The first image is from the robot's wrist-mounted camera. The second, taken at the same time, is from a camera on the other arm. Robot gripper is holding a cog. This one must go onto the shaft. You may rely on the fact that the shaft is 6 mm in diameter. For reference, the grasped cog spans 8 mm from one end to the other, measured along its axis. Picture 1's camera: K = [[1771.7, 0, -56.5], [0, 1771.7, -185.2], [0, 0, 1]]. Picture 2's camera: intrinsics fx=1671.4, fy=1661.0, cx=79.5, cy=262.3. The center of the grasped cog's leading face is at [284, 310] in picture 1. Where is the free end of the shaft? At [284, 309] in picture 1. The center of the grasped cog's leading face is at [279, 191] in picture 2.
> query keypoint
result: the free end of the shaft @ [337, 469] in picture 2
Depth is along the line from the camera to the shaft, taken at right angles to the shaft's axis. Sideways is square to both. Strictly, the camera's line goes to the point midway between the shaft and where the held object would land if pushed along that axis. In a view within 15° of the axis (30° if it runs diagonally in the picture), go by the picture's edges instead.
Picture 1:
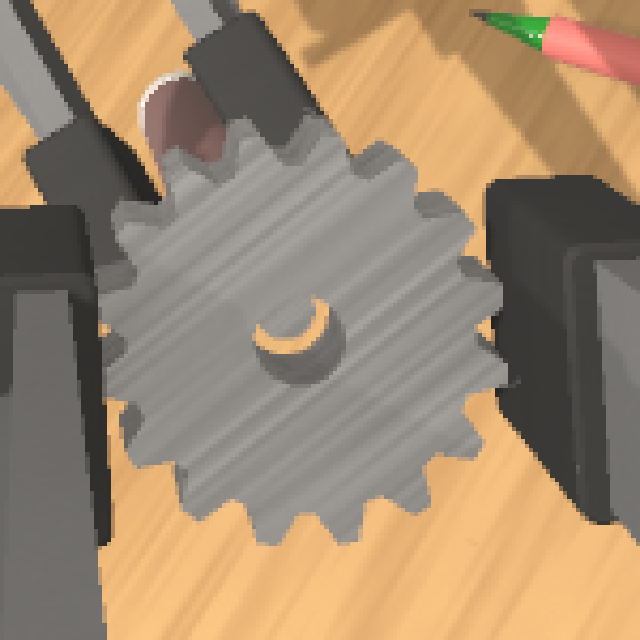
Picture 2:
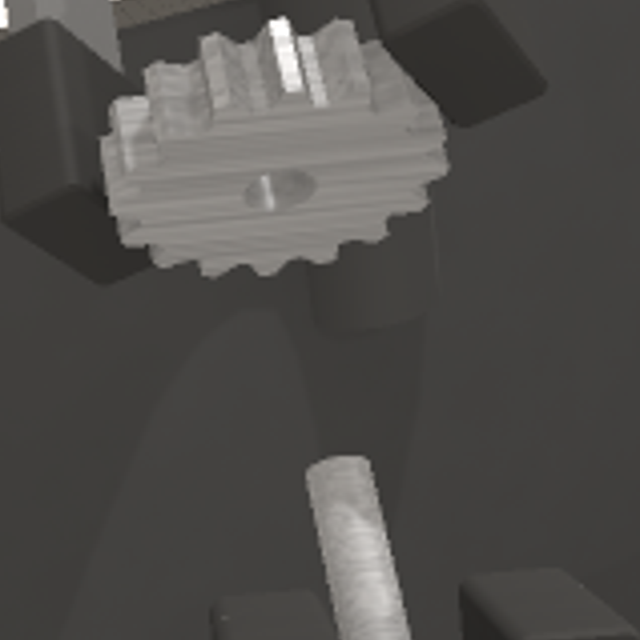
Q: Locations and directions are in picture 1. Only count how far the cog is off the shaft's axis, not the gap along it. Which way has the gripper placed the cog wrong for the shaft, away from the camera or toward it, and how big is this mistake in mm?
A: Toward the camera, 8.5 mm.
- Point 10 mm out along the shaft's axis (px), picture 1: [300, 341]
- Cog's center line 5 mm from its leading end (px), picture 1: [293, 328]
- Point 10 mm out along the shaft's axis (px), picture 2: [316, 374]
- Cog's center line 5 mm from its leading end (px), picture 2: [270, 149]
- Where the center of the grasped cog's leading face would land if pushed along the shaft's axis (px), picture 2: [334, 433]
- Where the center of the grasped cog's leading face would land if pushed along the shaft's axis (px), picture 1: [243, 233]
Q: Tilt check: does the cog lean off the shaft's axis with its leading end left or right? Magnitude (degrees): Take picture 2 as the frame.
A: 0°
